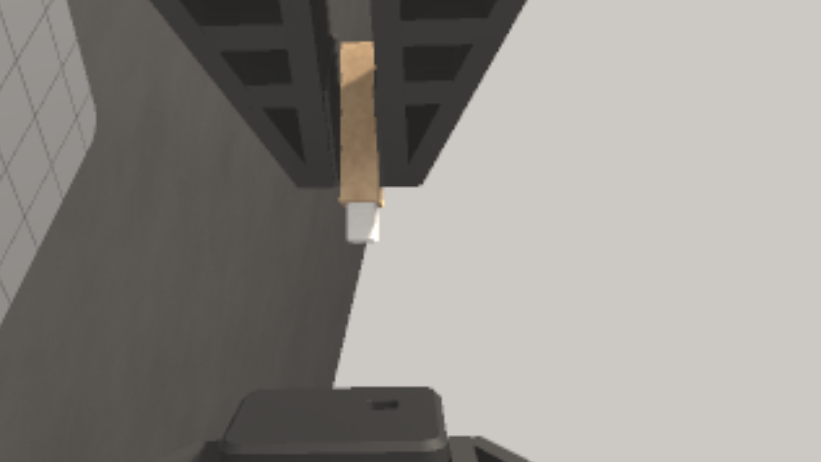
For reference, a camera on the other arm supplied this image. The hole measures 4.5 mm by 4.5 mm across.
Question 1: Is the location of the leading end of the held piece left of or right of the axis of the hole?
Left
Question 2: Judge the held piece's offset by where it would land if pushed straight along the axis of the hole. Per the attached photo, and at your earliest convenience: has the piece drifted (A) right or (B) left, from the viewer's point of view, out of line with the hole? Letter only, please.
B
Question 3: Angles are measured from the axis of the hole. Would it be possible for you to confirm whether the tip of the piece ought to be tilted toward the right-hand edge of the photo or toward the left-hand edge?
It ought to be tilted toward the right-hand edge.
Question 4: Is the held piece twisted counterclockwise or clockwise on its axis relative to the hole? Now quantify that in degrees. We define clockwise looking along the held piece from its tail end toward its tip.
Unclear from this view: probably between 26° clockwise and 17° counterclockwise. A closer look or another angle would help.
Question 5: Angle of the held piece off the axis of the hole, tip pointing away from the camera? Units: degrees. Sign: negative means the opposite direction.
-14
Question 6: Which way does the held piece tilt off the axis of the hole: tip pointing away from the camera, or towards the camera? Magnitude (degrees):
Towards, 14°
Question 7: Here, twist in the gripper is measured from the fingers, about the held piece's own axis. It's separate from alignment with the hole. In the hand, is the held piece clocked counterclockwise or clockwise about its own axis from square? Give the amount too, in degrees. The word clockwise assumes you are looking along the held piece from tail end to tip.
Can't tell exactly from this view: somewhere between 40° clockwise and 3° counterclockwise. A closer look or another angle would help.
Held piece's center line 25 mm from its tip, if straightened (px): [357, 56]
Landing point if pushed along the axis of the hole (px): [366, 405]
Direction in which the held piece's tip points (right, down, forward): [0.00, 1.00, -0.03]
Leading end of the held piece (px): [362, 241]
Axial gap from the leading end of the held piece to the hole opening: 24 mm
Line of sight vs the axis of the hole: 73°
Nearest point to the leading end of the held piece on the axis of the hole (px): [379, 241]
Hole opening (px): [383, 404]
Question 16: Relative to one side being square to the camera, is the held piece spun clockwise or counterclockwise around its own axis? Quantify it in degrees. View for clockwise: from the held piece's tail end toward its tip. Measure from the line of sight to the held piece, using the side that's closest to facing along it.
Can't tell exactly from this view: somewhere between 20° clockwise and 23° counterclockwise. A closer look or another angle would help.
